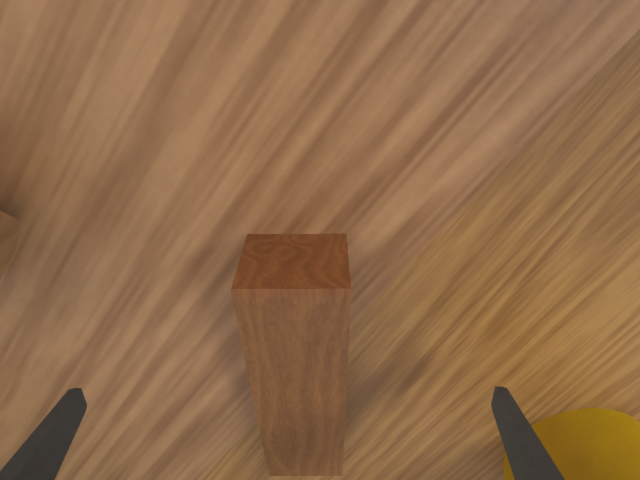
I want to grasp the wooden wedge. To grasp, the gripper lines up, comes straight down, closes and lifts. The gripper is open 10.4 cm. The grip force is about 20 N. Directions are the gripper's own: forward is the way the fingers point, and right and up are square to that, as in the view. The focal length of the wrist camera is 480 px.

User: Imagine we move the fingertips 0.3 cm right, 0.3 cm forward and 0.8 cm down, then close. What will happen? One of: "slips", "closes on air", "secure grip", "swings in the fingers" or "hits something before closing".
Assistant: closes on air

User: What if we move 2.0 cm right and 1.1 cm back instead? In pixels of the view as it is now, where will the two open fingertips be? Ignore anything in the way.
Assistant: (146, 432) and (592, 431)

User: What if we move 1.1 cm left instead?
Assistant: (40, 396) and (447, 395)
